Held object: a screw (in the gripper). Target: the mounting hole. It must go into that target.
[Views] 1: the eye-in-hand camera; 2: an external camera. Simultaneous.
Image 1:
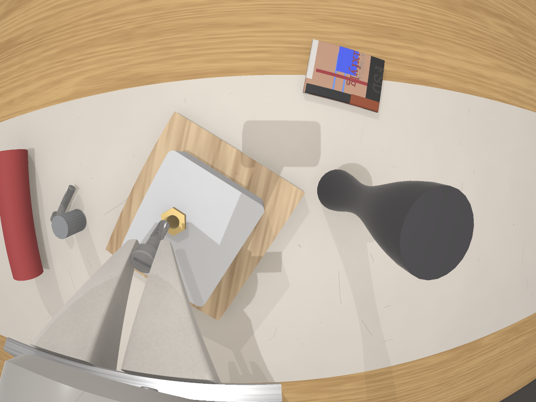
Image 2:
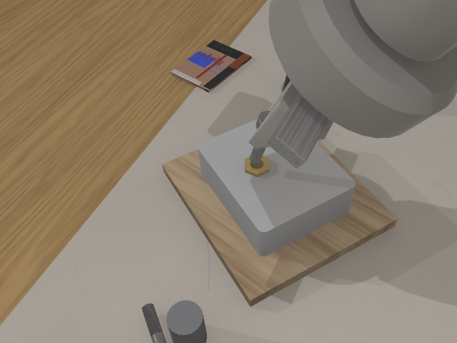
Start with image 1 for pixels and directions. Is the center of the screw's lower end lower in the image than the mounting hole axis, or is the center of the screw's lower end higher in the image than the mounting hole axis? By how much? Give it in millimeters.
lower, 0.1 mm
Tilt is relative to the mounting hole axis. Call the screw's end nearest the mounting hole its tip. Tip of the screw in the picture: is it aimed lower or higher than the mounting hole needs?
higher
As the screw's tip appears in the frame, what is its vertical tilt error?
Tip tilted up
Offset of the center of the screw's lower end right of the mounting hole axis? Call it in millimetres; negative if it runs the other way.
-2.6
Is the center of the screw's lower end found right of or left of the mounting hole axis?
left
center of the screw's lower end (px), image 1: (164, 224)
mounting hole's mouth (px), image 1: (172, 222)
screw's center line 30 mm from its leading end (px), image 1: (143, 260)
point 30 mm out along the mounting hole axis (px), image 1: (150, 238)
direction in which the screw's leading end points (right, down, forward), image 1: [-0.04, -0.40, 0.92]
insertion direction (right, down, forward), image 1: [-0.03, -0.15, 0.99]
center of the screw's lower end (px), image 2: (254, 159)
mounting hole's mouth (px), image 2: (256, 163)
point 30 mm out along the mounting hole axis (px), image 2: (256, 121)
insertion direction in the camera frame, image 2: [0.05, 0.66, 0.75]
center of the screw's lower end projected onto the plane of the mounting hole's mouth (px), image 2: (255, 167)
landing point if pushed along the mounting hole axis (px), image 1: (168, 222)
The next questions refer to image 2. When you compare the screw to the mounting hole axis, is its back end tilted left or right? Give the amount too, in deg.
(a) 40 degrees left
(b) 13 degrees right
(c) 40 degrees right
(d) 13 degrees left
b
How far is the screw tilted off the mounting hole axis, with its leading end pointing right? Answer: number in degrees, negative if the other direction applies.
-13
